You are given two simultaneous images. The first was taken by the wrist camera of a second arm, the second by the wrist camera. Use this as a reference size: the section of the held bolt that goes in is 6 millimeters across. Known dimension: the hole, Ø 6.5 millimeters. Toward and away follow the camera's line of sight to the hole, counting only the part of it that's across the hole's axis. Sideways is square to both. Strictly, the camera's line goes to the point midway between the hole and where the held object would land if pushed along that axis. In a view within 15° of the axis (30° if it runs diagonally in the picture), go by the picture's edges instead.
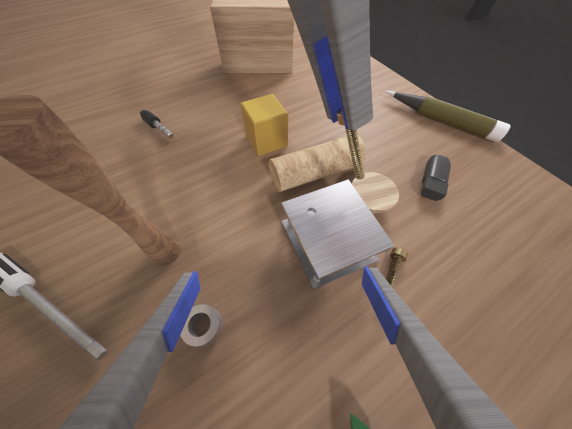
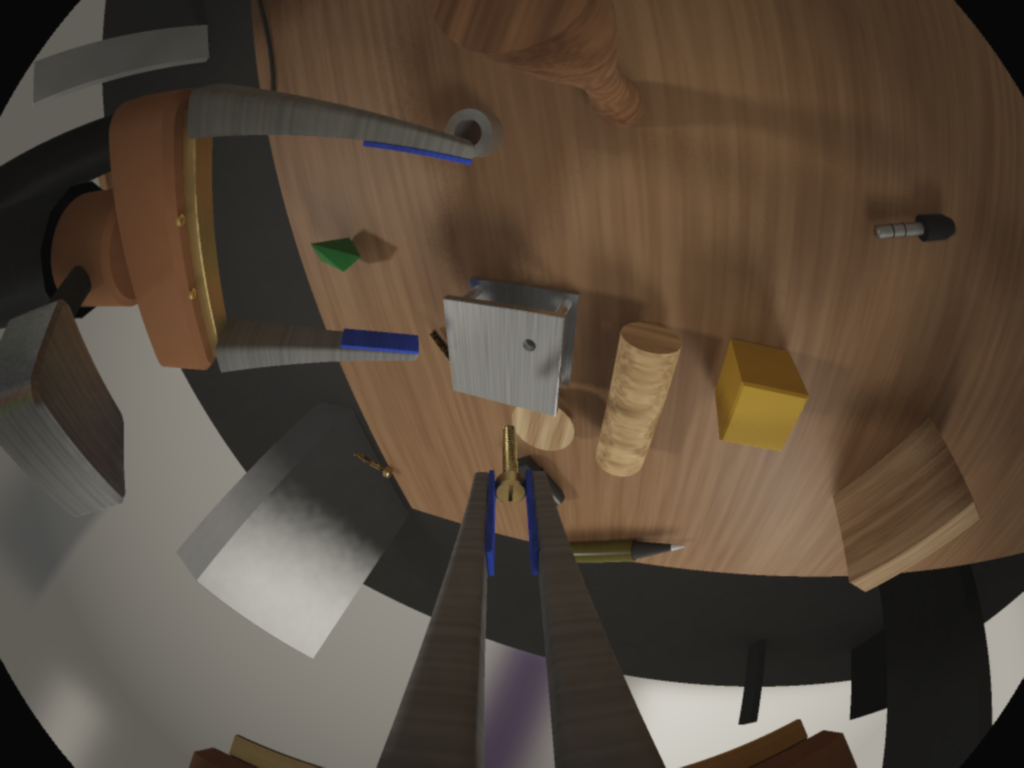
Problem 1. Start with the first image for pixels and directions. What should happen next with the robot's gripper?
Swing the held bolt's tail end 26° to the right and 7° nearer to the camera, pivoting on its tip. Shift the held bolt 2.36 cm to the left and 2.16 cm nearer to the camera. Then push it straight in.
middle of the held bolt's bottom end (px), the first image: (360, 176)
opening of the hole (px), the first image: (311, 211)
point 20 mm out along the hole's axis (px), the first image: (314, 194)
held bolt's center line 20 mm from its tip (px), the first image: (355, 150)
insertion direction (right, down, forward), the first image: [-0.01, 0.51, 0.86]
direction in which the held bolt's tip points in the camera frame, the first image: [0.36, 0.67, 0.65]
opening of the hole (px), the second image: (529, 345)
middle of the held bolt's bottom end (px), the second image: (509, 429)
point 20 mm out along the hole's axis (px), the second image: (513, 368)
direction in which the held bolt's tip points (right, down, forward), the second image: [-0.03, -0.40, 0.92]
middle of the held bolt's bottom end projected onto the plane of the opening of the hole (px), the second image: (526, 399)
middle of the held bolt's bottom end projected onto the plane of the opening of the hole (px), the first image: (351, 197)
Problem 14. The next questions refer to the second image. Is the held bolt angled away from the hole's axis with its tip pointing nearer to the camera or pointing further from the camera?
further
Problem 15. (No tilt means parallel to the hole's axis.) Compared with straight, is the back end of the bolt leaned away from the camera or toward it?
Toward the camera
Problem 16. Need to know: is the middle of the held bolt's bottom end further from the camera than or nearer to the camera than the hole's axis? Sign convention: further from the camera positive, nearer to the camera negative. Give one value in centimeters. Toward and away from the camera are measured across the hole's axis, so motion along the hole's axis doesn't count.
+2.94
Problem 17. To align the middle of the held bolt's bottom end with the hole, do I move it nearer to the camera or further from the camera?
nearer
